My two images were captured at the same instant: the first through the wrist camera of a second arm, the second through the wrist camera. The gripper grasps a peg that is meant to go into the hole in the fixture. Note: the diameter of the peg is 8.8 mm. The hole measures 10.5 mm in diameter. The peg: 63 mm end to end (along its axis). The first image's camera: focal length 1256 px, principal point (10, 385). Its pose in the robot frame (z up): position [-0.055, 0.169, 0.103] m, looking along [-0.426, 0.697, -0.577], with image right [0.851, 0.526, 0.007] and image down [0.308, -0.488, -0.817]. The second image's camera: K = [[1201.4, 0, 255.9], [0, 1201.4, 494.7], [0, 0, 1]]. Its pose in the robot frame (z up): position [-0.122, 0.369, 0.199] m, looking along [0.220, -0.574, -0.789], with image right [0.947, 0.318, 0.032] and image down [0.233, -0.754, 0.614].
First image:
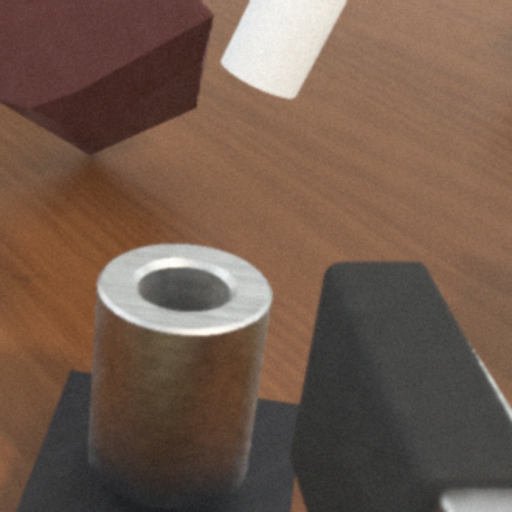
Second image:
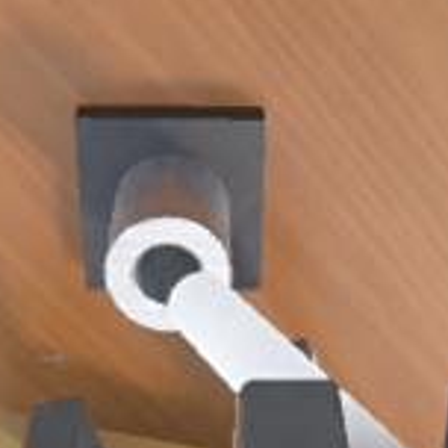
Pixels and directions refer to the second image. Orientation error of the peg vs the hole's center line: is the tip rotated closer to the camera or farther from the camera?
farther

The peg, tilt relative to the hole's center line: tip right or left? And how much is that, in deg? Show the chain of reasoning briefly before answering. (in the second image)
Tip at (199, 303)
20 mm back along its center line: (253, 357)
If it were straight, that would be at (198, 382)
The difference has a component of 53.8 px right
At about 8.1 px/mm, that's 53.8 / 8.1 = 6.6 mm
Its tail end leans asin(6.6 / 20) = 19° that way, so its tip points left
Final answer: 19 degrees left

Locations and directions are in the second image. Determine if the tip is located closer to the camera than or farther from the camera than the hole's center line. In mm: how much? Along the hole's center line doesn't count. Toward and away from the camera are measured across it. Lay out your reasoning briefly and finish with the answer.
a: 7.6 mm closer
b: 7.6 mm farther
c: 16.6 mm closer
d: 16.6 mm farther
The second image: tip at (199, 303), hole at (168, 277)
The first image: tip at (258, 78), hole at (184, 284)
Let g be the gap along the axis, d the offset away from the second image's camera, and s the offset to the right in the second image
s ≈ 4.6 mm
In the second image it looks 3.3 mm out along the axis: 0.46 g + 0.89 d - 0.02 s = 3.3
In the first image it looks 22.5 mm out along the axis: 0.86 g - 0.5 d - 0.07 s = 22.5
Solving: g = 22.1 mm, d = -7.6 mm
Final answer: a
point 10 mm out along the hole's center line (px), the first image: (192, 204)
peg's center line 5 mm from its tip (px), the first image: (281, 34)
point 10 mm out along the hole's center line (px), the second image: (166, 309)
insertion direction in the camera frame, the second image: [-0.03, -0.61, 0.79]
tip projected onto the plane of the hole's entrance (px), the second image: (200, 232)
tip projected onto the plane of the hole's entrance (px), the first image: (235, 258)

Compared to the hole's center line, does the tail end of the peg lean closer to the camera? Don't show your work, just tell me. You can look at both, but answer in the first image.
no

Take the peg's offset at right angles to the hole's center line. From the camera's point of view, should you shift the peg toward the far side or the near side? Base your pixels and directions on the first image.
The near side

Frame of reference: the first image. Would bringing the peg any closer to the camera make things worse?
No
